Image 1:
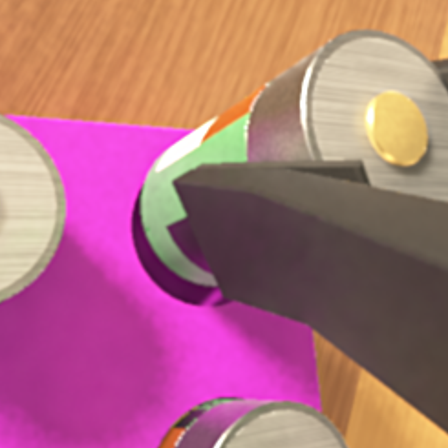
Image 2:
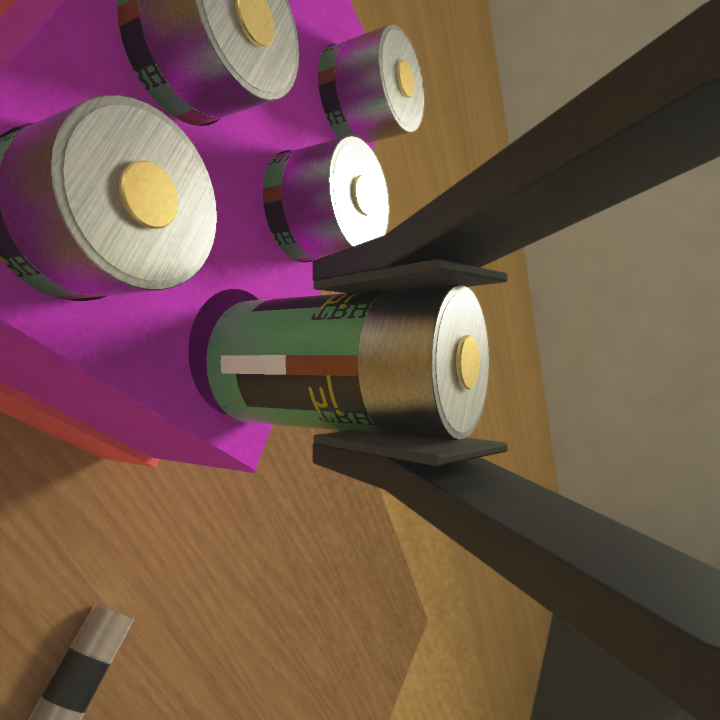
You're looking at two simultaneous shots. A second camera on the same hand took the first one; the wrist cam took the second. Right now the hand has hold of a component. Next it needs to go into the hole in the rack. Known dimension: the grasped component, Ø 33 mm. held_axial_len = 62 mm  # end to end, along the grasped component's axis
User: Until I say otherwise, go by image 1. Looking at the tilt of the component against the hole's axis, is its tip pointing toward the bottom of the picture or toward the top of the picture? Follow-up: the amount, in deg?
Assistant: 0°
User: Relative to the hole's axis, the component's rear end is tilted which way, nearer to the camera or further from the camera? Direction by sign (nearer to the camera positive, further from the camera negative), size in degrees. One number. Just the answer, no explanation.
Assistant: 0
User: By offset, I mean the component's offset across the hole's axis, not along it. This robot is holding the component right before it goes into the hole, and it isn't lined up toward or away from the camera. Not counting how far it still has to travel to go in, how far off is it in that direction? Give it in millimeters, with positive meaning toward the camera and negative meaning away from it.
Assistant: -2.1 mm
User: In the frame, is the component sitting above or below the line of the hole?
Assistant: Above
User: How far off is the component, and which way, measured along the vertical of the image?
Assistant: 3.1 mm toward the top
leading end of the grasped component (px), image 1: [212, 210]
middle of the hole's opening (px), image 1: [205, 229]
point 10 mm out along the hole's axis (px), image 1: [226, 220]
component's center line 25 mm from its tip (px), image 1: [271, 184]
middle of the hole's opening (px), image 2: [238, 352]
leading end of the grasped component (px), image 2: [252, 361]
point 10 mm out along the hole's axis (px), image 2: [266, 351]
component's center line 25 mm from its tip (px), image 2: [326, 361]
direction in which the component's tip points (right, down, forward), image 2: [-0.85, 0.00, 0.53]
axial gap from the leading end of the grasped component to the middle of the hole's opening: 2.3 mm
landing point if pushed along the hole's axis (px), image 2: [245, 361]
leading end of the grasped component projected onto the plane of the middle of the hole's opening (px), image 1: [207, 213]
